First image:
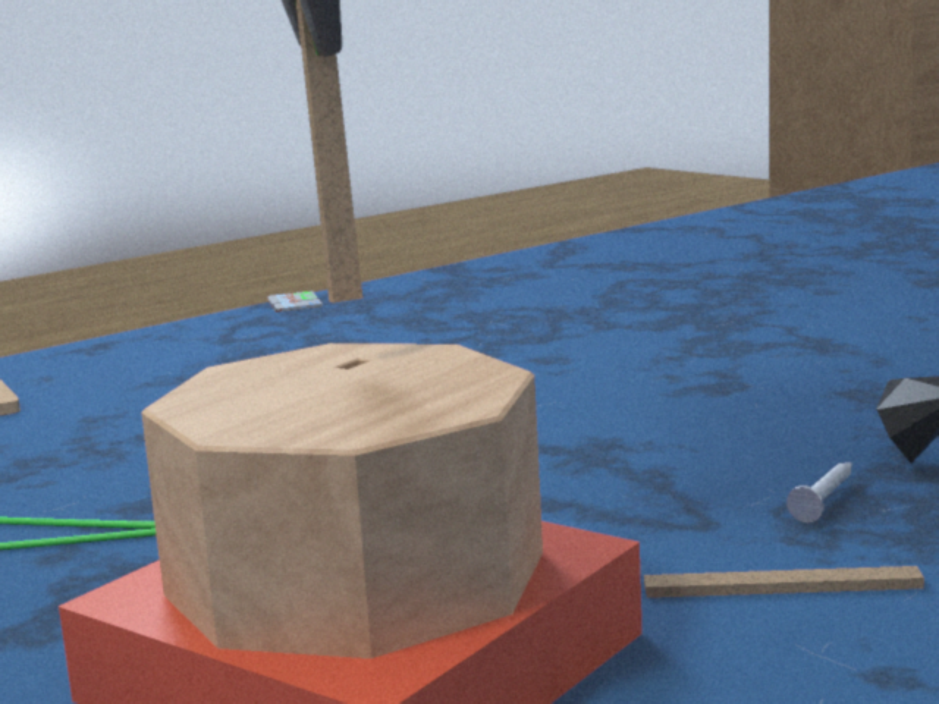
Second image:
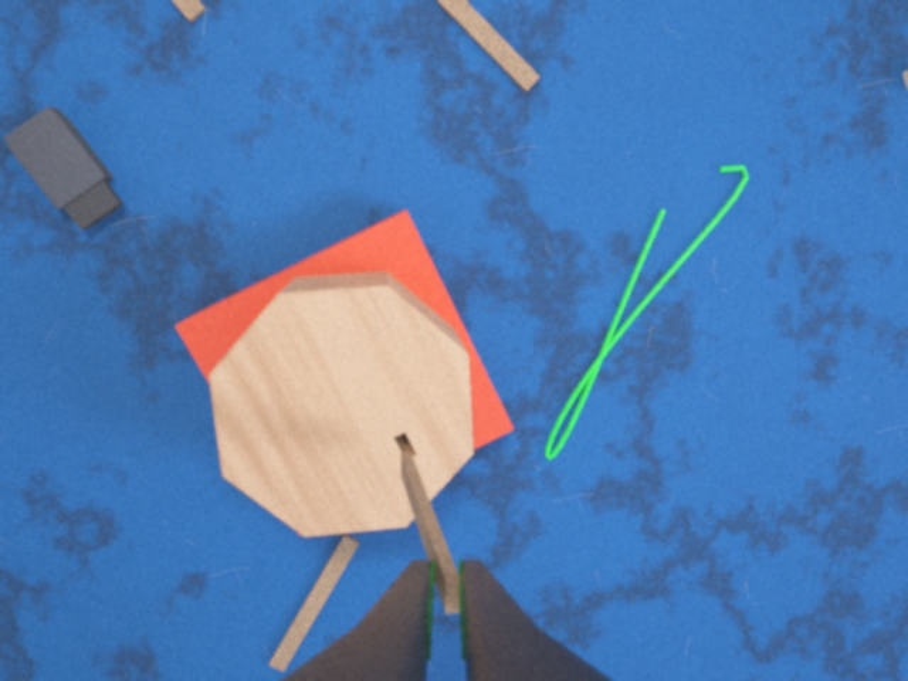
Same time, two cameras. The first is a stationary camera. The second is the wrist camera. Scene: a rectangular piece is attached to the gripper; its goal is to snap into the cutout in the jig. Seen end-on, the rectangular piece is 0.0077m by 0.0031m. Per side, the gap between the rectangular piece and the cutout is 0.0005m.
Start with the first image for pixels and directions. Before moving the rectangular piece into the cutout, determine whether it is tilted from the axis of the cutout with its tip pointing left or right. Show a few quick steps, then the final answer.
Tip at [346, 300]
50 mm back along its center line: [323, 93]
If it were straight, that would be at [329, 93]
The difference has a component of 5.9 px left
At about 4.24 px/mm, that's 5.9 / 4.24 = 1.4 mm
Its tail end leans asin(1.4 / 50) = 2° that way, so its tip points right
Answer: right
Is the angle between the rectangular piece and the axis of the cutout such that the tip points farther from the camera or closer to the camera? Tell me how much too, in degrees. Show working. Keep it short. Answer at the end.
If it were straight, the rectangular piece would be seen about 78° from end-on
It's seen about 83° from end-on
Its tail end leans 83 - 78 = 5° farther from the camera, so its tip points closer to the camera
Answer: closer, 5 degrees
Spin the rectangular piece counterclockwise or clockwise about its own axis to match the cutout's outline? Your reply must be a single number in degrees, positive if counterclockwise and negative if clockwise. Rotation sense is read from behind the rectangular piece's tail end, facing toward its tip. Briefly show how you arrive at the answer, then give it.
Across its tip, its midline runs from [331, 302] to [360, 297]
Matched to the cutout, that would run from [335, 302] to [356, 297]
So it's rolled about 26° clockwise
Answer: 26
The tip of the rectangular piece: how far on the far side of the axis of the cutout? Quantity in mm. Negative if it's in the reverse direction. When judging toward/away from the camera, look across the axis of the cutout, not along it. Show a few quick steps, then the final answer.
The first image: tip at [346, 300], cutout at [353, 363]
The second image: tip at [405, 463], cutout at [405, 446]
Let g be the gap along the axis, d the offset away from the first image's camera, and s the offset to the right in the first image
s ≈ -0.4 mm
In the first image it looks 15.6 mm out along the axis: 0.97 g + 0.26 d = 15.6
In the second image it looks -0.3 mm across the axis (right is positive): 0.9 d - 0.44 s = -0.3
Solving: g = 16.2 mm, d = -0.5 mm
Answer: -0.5
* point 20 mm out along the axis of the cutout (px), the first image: [346, 284]
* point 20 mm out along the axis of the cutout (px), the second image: [407, 470]
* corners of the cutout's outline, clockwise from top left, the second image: [393, 438], [404, 432], [416, 454], [405, 460]
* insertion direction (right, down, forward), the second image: [-0.09, -0.19, 0.98]
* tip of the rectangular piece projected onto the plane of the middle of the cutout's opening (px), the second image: [403, 445]
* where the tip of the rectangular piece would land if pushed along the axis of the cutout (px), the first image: [351, 364]
